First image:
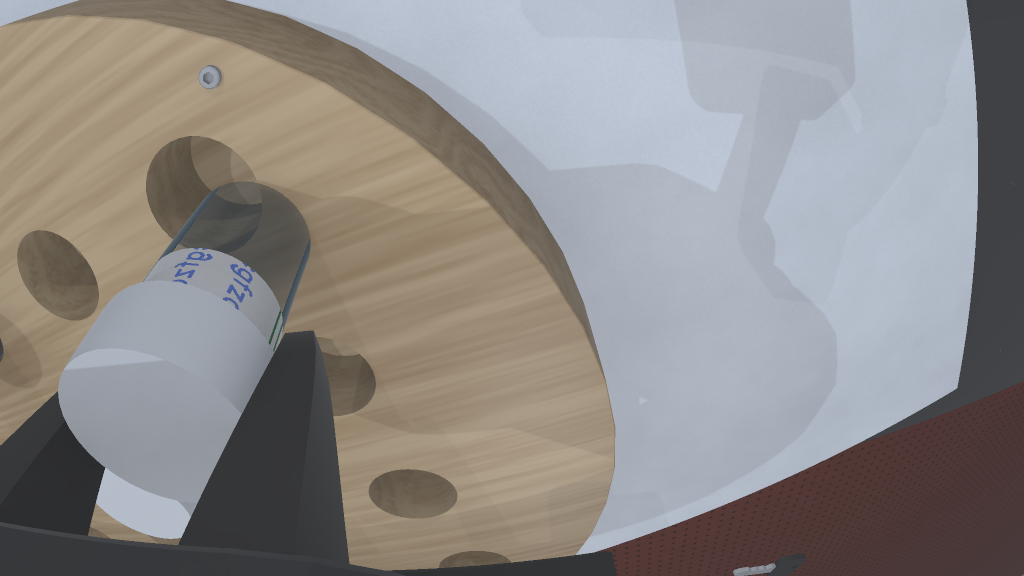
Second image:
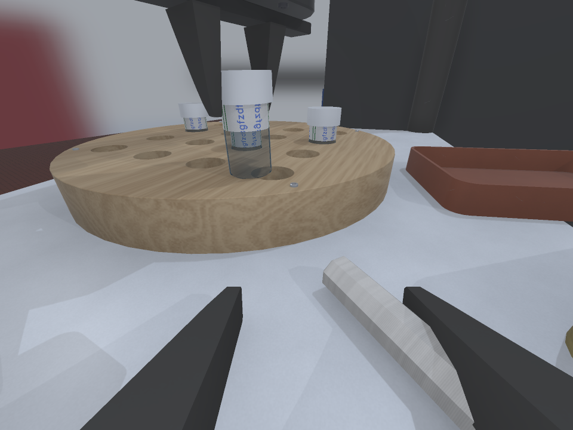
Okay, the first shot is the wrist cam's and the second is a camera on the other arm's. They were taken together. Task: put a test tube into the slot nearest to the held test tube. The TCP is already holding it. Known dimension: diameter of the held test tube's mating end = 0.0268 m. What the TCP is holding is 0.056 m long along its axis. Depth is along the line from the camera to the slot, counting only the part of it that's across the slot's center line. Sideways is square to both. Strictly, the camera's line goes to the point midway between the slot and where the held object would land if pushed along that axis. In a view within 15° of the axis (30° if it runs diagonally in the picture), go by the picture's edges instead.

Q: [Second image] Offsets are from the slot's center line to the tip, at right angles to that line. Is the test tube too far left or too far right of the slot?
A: left

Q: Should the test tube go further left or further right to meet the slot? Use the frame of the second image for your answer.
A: right

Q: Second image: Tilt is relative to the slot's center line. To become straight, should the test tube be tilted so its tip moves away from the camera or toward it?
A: It should be tilted so its tip moves toward the camera.

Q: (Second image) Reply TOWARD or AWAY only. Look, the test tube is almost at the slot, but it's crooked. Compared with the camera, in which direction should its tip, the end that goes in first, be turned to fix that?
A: TOWARD
